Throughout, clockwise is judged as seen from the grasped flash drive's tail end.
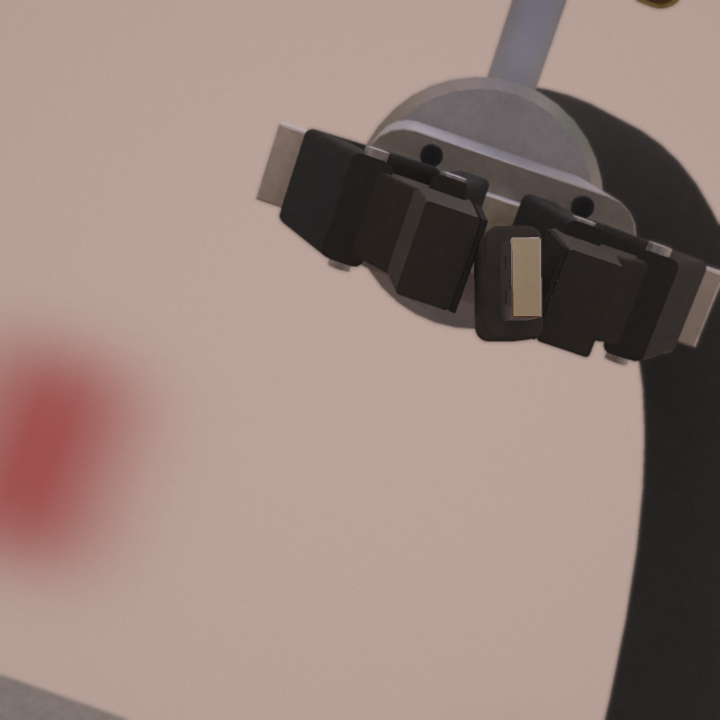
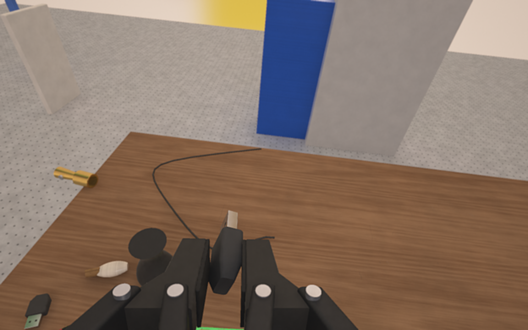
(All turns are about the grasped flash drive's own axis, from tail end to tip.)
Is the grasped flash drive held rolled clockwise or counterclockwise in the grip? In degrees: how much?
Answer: clockwise, 19.2 degrees
